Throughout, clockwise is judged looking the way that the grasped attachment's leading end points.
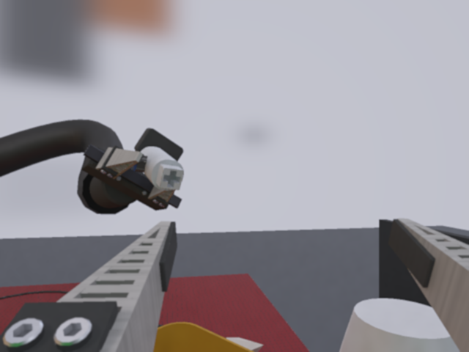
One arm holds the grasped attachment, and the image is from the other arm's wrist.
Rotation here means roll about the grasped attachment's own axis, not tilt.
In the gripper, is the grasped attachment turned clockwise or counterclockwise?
clockwise

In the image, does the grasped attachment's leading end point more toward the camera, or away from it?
toward

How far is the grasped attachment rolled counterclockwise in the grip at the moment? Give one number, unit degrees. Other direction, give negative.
-22.7
